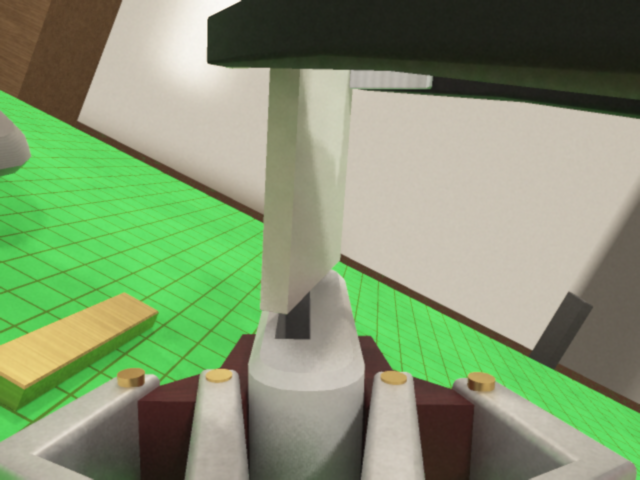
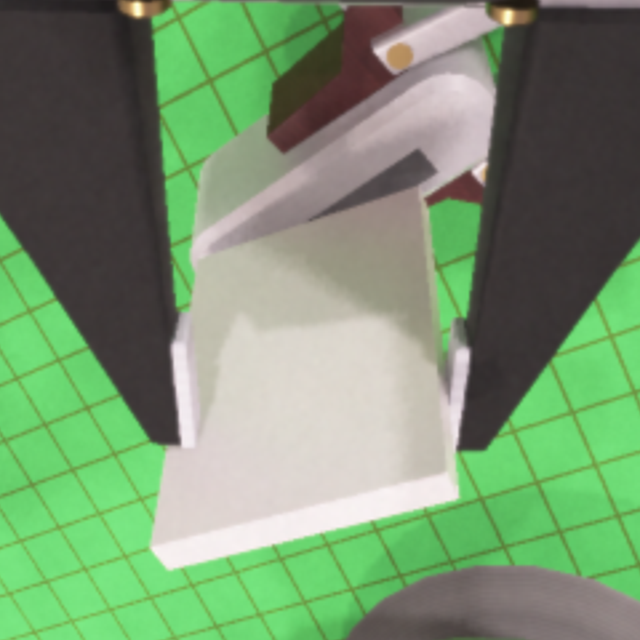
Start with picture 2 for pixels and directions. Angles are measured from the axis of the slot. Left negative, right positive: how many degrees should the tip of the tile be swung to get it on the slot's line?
-2°
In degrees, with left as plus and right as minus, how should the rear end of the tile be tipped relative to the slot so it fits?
-2°
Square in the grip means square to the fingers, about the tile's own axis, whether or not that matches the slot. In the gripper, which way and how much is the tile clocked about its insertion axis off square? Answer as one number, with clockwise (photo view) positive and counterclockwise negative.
-23°
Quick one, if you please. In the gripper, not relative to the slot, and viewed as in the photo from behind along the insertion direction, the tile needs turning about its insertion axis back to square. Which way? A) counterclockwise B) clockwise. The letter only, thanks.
B
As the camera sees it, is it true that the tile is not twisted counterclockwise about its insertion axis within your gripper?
No
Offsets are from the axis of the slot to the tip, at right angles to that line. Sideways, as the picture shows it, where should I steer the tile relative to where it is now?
Further right
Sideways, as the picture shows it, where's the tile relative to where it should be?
Too far left
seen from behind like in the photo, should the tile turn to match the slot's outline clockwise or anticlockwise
anticlockwise
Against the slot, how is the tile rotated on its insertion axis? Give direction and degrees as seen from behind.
Clockwise 16°
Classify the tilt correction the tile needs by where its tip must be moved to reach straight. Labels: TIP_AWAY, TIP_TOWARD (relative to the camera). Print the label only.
TIP_TOWARD
